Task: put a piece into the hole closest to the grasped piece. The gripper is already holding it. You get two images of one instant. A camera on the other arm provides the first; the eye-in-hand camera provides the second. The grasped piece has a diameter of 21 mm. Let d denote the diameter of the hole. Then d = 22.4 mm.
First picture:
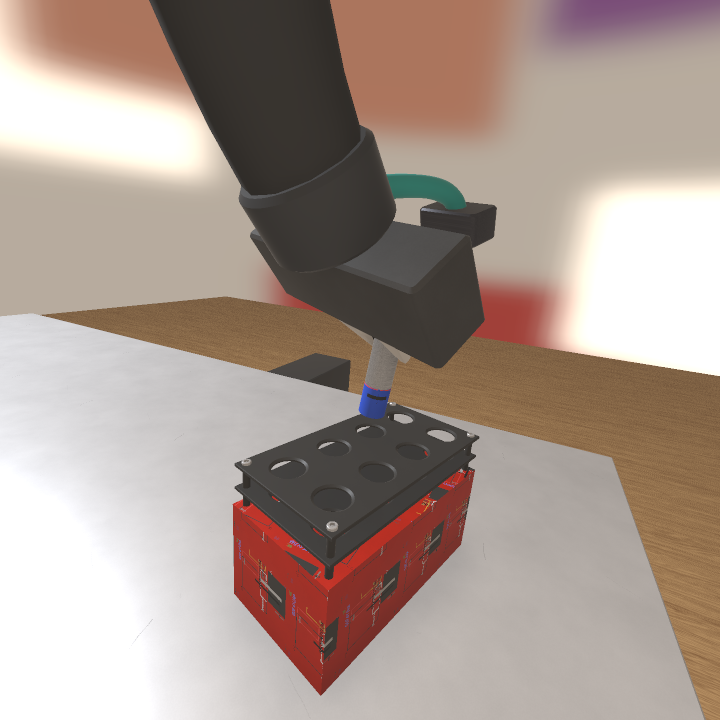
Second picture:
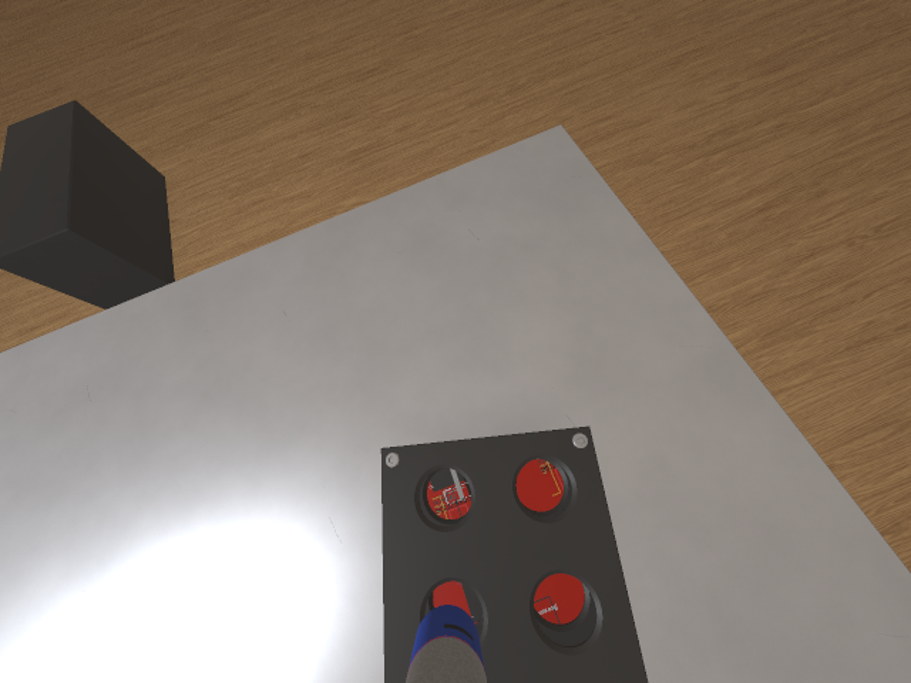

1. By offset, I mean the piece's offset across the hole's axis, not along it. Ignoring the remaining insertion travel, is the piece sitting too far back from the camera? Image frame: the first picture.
No.
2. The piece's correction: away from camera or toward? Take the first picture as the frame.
Away from the camera.
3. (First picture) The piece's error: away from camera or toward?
Toward the camera.
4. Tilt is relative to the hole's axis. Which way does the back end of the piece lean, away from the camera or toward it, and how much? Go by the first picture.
Toward the camera, 3 degrees.
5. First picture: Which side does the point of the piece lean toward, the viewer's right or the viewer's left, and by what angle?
The viewer's left, 7°
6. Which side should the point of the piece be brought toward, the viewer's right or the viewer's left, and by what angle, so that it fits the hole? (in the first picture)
The viewer's right, 7°
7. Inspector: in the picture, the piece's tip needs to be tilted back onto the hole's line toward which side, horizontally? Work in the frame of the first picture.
Right
